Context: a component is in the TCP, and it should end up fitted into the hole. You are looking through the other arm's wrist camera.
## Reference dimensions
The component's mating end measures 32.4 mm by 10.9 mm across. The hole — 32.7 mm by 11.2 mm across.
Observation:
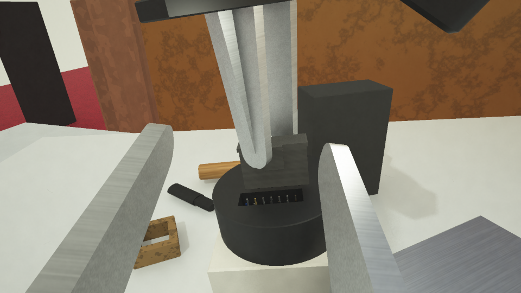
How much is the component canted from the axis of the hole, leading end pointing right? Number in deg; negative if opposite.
0

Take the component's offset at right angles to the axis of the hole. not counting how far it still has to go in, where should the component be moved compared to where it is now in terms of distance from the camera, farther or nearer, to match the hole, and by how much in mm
nearer, 5.8 mm

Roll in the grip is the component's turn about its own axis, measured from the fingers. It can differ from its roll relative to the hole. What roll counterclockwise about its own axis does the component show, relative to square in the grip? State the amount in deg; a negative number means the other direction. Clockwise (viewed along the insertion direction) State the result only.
31

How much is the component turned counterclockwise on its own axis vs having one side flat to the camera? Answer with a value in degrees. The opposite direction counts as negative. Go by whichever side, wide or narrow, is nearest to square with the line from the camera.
-4

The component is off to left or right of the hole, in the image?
Right

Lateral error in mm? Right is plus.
4.4 mm
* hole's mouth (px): (270, 197)
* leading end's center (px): (277, 181)
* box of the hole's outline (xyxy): [237, 188, 303, 206]
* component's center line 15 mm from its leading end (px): (273, 155)
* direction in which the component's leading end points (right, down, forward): [0.13, 0.91, 0.39]
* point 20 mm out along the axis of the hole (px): (265, 162)
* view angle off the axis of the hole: 55°
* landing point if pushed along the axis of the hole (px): (278, 189)
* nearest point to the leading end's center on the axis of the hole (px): (269, 188)
